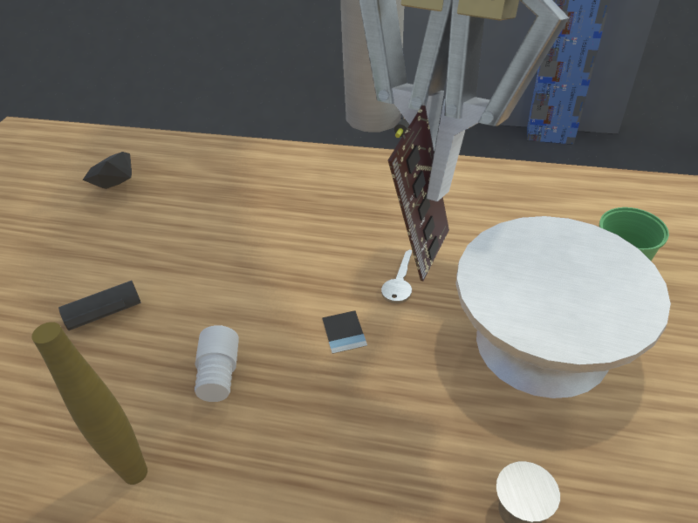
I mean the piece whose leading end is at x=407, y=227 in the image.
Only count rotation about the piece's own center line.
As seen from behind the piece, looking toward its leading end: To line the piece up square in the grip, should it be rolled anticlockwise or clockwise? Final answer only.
Anticlockwise

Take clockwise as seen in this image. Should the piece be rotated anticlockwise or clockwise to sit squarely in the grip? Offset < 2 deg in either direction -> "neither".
Clockwise

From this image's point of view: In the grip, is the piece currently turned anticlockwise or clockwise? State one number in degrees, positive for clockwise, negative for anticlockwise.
-8

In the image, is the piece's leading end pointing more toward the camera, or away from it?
Toward
